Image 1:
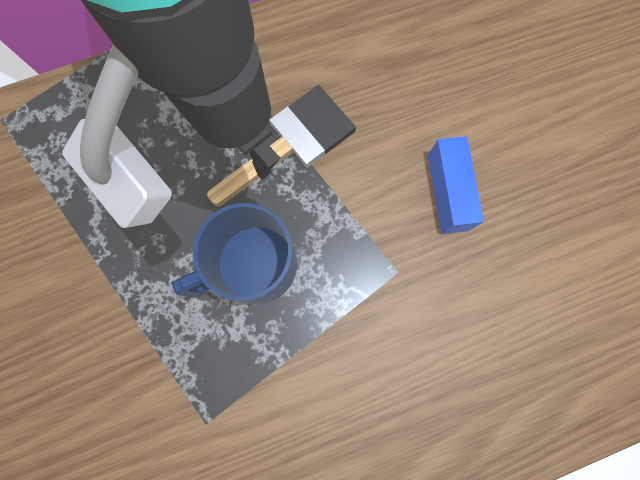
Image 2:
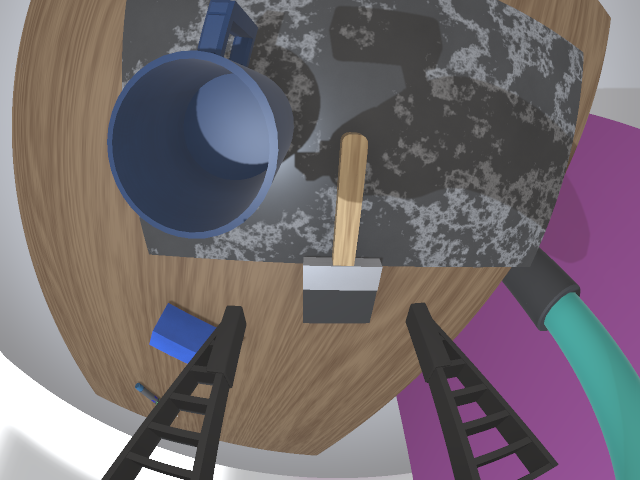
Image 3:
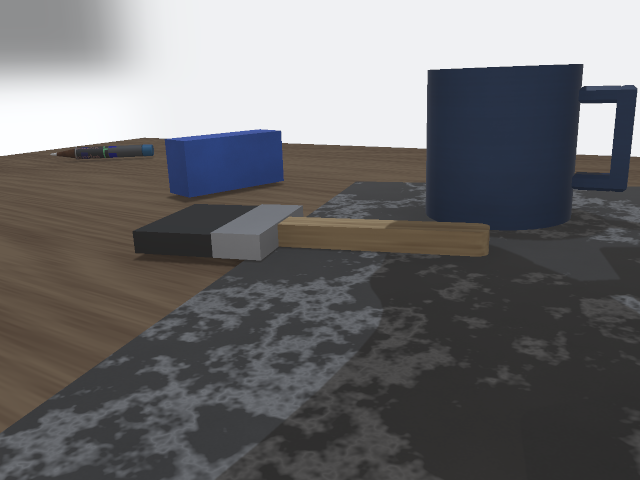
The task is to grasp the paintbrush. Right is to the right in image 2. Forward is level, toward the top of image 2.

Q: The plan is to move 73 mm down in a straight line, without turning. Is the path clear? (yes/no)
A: yes
